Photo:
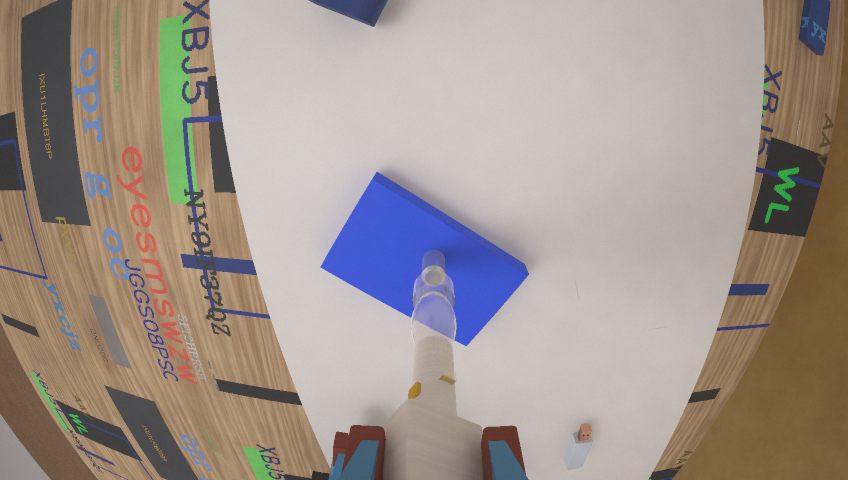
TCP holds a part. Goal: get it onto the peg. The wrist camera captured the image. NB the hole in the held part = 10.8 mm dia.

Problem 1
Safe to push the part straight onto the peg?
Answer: Yes. It's lined up and straight, so guide it straight on.
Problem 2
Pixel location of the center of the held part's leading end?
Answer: (433, 287)
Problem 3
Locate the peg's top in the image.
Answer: (433, 277)
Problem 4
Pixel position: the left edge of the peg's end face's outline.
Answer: (425, 277)
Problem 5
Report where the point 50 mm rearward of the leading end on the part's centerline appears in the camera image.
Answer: (433, 370)
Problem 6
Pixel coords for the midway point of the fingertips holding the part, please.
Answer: (433, 445)
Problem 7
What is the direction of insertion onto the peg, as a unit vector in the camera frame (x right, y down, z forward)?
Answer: [-0.01, -0.40, 0.92]
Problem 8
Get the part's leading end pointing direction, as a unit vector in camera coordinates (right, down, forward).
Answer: [-0.01, -0.40, 0.92]
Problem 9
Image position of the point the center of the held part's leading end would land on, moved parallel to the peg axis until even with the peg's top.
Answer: (433, 277)
